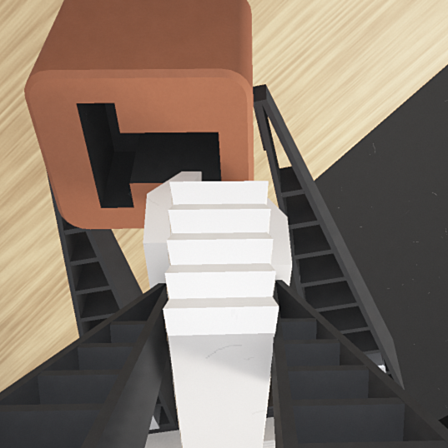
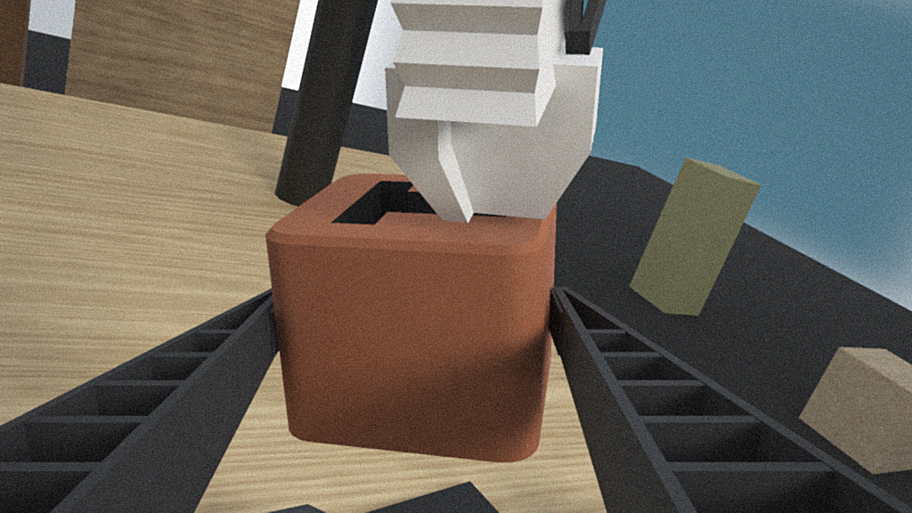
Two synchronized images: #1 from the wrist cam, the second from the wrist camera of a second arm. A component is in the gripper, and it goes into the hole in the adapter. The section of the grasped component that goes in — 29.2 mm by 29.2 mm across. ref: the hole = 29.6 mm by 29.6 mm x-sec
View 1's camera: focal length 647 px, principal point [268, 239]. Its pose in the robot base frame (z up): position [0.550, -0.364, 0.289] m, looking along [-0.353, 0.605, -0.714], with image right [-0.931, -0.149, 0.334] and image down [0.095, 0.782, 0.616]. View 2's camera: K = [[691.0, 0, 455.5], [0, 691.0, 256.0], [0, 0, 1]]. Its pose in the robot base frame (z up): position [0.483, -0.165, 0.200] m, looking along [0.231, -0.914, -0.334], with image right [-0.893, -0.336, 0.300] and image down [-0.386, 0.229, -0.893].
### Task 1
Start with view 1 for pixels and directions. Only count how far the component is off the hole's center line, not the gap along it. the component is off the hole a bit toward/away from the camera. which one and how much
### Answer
away, 6.8 mm
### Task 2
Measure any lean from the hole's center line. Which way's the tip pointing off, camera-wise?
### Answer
Toward the camera.
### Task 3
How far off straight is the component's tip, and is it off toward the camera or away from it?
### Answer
6°, toward the camera
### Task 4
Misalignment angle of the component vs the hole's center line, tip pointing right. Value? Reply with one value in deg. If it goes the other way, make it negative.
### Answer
-3
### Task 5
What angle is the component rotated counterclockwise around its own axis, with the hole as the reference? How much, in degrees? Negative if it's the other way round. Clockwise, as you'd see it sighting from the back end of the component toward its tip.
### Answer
-2
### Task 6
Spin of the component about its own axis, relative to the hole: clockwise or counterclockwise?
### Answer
Clockwise
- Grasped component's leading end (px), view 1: [218, 195]
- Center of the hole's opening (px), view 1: [154, 158]
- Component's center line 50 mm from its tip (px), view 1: [222, 392]
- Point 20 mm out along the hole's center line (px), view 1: [145, 218]
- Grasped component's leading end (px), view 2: [500, 205]
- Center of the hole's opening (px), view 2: [432, 202]
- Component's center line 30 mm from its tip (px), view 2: [505, 23]
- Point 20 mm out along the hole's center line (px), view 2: [429, 94]
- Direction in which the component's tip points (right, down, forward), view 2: [0.00, 0.89, 0.46]
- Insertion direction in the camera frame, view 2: [0.02, 0.94, 0.35]
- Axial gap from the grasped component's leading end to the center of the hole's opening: 0.26 cm
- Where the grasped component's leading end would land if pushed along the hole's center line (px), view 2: [500, 220]
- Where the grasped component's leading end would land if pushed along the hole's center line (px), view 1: [219, 188]
